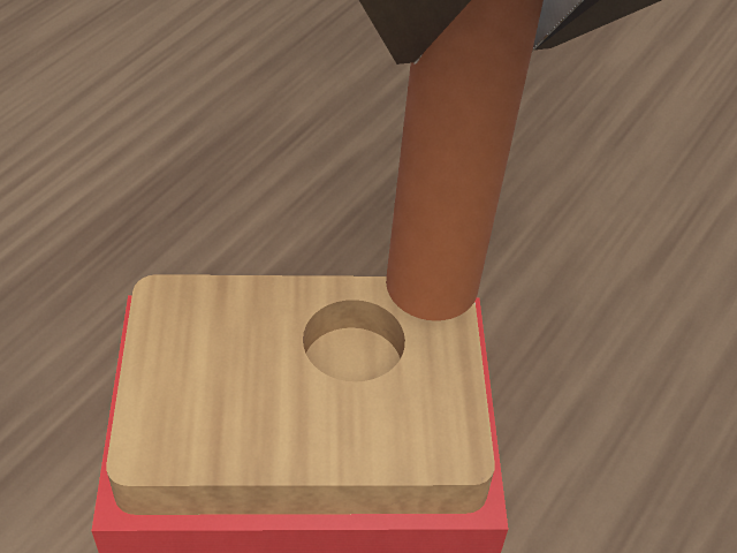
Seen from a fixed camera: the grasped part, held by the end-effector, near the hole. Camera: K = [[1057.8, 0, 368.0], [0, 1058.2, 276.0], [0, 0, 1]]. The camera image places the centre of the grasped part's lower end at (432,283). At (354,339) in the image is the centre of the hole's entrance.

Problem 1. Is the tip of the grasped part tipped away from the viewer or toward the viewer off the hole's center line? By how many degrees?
1° away
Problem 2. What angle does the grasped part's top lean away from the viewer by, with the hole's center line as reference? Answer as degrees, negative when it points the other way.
-1
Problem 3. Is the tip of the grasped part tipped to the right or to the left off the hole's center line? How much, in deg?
1° left
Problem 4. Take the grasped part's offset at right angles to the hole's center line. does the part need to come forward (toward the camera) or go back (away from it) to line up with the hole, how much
forward, 11.5 mm
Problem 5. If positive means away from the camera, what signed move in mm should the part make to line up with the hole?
-11.5 mm
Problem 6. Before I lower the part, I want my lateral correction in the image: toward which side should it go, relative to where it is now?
The left.
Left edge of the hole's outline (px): (303,334)
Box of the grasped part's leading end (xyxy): [386, 248, 478, 320]
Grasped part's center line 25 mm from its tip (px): (442,220)
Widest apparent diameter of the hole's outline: 102 px
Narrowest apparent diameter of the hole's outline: 81 px
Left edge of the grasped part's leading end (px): (386,278)
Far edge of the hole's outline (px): (359,300)
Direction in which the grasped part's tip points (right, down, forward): [-0.06, 0.63, 0.77]
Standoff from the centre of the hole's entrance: 13.0 mm
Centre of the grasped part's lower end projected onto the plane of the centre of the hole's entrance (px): (428,313)
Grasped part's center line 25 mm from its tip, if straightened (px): (441,218)
